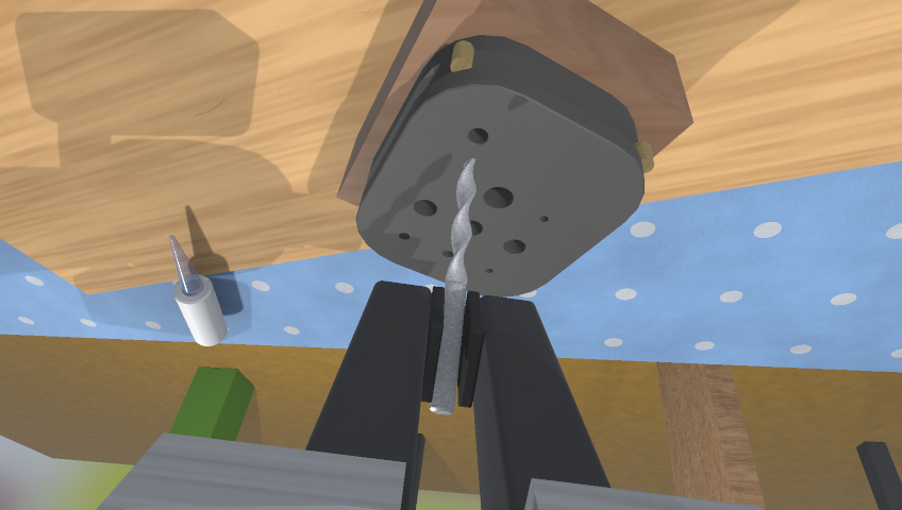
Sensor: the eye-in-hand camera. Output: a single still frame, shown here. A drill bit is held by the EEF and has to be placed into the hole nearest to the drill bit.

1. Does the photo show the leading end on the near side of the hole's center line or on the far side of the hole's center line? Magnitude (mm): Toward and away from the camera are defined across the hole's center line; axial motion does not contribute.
far side, 1.0 mm
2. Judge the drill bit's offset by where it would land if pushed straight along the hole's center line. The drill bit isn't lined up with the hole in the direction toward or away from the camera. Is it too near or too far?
Too far
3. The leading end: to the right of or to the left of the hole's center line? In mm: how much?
left, 1.4 mm
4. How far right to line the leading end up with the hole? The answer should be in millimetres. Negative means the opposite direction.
1.4
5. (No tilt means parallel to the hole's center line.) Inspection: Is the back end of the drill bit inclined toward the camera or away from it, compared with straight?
The back end is inclined 11° away from the camera.
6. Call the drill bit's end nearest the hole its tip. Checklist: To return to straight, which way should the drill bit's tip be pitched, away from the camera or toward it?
The tip should be pitched 11° away from the camera.
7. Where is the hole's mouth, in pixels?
(478,136)
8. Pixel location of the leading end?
(469,163)
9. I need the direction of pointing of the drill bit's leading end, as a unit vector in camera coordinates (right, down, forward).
[0.11, -0.88, 0.46]
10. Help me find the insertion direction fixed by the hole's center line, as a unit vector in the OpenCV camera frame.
[0.11, -0.78, 0.61]
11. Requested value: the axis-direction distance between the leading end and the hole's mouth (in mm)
8.8 mm
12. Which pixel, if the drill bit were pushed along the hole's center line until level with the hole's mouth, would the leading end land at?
(472,139)
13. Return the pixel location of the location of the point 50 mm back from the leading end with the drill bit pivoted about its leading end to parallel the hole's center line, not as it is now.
(445,353)
